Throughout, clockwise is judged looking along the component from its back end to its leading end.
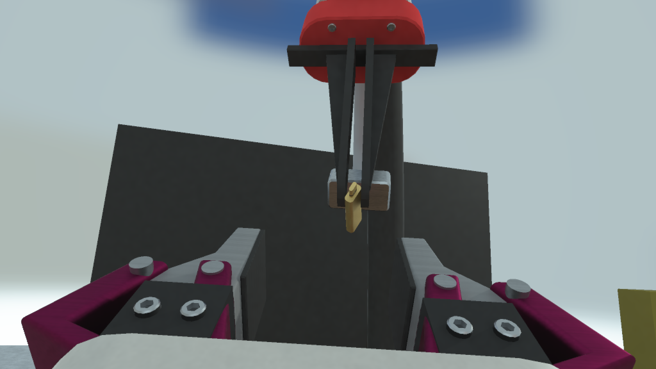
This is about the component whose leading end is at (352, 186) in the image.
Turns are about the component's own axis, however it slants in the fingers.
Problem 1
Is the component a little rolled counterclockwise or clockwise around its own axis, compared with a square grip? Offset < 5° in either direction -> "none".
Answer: Counterclockwise
